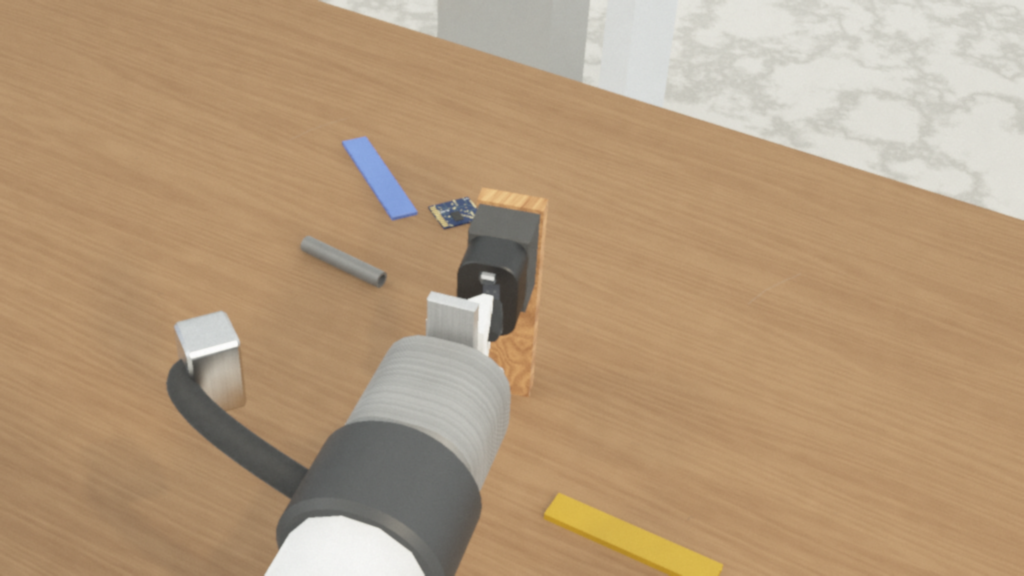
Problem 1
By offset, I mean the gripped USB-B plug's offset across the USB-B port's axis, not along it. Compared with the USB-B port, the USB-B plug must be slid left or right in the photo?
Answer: Left
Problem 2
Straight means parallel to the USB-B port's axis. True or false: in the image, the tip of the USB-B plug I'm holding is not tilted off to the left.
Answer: False
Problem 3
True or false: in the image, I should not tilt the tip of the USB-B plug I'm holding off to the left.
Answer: True
